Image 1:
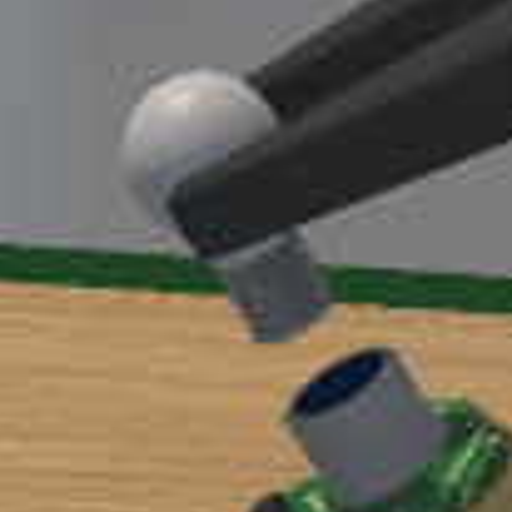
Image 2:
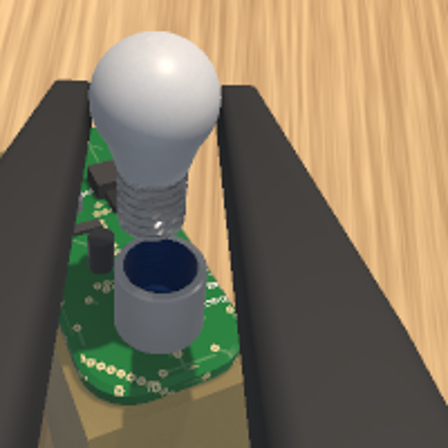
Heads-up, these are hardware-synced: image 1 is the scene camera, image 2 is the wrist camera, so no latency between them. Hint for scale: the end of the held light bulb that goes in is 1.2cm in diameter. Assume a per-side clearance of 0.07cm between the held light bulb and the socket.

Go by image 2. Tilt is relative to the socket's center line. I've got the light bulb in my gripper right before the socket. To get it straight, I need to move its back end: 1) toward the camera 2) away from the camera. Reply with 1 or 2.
2
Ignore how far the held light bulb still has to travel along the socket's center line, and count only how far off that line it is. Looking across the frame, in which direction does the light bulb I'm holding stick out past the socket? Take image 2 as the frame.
To the left.
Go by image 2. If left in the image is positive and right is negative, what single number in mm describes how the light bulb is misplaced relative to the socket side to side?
+1.9 mm
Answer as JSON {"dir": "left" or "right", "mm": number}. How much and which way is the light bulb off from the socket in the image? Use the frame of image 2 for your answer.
{"dir": "left", "mm": 1.9}
